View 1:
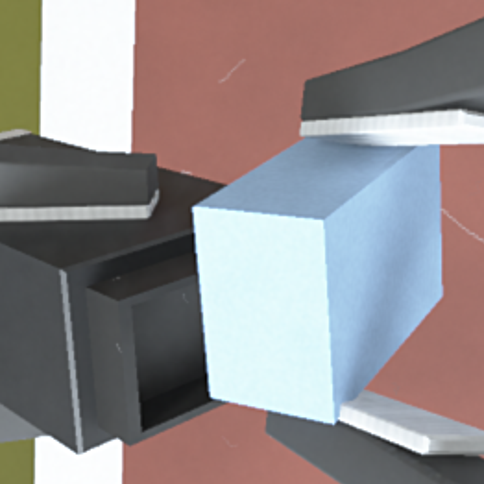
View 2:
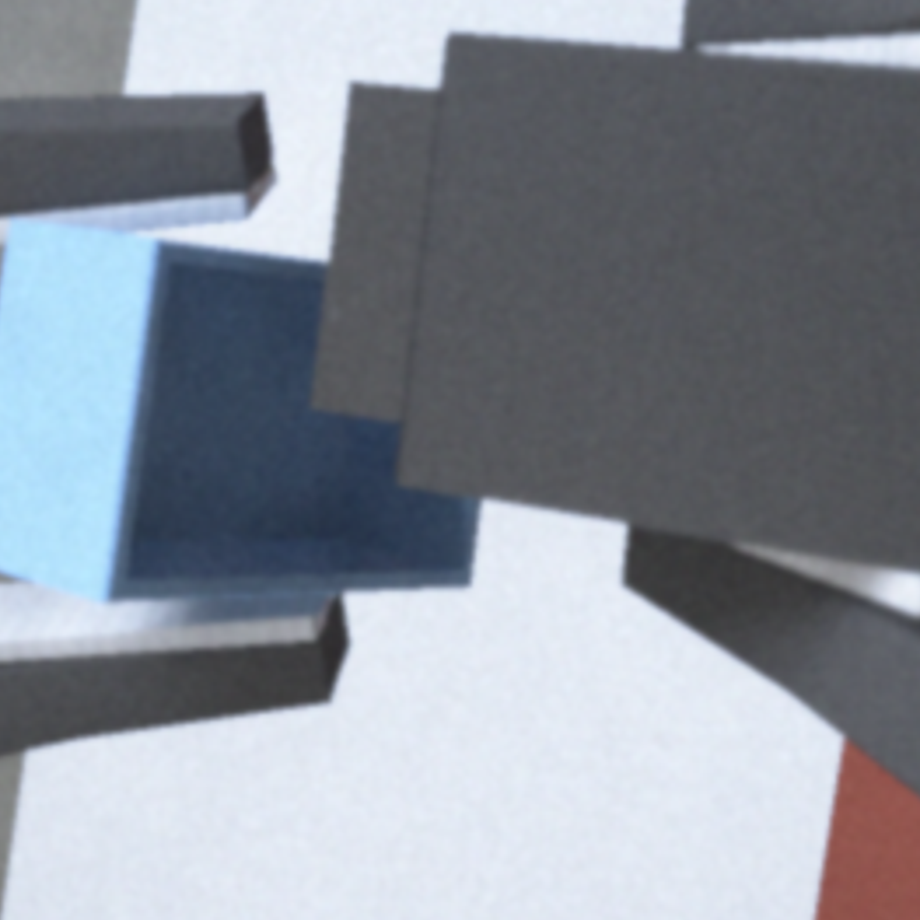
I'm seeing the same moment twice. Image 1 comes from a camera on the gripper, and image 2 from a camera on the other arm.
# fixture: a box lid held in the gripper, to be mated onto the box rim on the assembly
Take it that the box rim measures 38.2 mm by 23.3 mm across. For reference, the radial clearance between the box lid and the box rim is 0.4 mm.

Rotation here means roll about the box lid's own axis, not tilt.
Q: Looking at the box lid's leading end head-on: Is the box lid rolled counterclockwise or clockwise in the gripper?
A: clockwise
